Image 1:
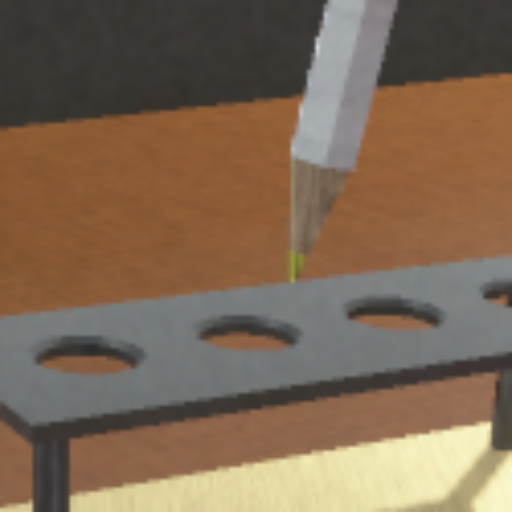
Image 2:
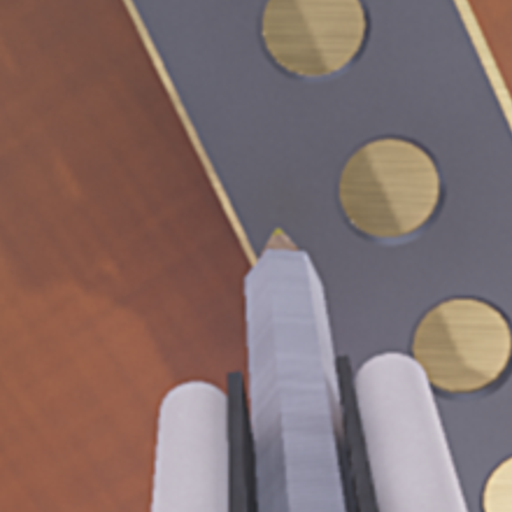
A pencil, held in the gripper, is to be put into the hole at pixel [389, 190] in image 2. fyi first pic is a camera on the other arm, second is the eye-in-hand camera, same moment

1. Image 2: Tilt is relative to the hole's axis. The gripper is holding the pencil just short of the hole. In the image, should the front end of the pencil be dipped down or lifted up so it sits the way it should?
down

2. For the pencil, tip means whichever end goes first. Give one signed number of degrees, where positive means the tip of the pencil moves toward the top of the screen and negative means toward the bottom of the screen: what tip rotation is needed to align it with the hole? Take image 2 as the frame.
-10

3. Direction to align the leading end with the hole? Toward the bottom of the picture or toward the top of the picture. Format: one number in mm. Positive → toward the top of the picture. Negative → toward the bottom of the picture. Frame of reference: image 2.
+3.9

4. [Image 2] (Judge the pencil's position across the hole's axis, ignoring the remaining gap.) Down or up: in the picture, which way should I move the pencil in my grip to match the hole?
up

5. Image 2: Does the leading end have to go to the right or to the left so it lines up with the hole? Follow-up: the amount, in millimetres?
16.3 mm right

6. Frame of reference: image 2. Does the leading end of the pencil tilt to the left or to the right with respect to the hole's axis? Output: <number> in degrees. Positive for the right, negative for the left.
-3

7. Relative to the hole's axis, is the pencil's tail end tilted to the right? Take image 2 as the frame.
Yes
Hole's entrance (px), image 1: [247, 332]
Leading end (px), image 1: [291, 281]
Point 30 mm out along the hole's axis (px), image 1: [259, 129]
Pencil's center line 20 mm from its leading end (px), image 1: [327, 138]
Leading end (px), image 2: [277, 232]
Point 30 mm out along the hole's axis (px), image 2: [407, 229]
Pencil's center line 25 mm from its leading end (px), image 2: [286, 307]
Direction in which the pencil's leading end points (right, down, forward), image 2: [0.00, -0.35, 0.94]
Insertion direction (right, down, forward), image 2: [0.05, -0.18, 0.98]
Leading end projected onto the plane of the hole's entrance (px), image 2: [278, 215]
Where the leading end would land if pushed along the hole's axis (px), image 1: [285, 370]

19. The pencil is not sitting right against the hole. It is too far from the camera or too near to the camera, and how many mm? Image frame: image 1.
Too near to the camera, by 15.8 mm.

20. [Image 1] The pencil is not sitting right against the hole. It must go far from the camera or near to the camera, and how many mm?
Far from the camera, by 15.8 mm.

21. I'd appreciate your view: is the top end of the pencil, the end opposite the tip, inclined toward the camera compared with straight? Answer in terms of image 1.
No

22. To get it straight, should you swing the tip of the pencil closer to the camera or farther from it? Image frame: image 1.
farther

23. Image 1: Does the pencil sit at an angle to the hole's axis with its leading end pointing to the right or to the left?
Left

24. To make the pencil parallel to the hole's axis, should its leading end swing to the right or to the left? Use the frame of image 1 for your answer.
Right
